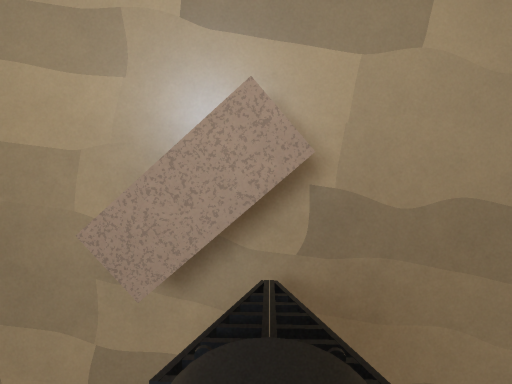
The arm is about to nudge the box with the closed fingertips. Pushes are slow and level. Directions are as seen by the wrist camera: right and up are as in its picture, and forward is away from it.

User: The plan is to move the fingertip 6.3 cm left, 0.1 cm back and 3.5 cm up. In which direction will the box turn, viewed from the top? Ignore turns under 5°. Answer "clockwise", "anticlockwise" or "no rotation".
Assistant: clockwise

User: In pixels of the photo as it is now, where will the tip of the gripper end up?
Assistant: (154, 225)

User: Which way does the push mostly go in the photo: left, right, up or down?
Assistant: left

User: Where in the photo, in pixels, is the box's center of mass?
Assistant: (201, 190)

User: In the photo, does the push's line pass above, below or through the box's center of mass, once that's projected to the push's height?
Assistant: Below it
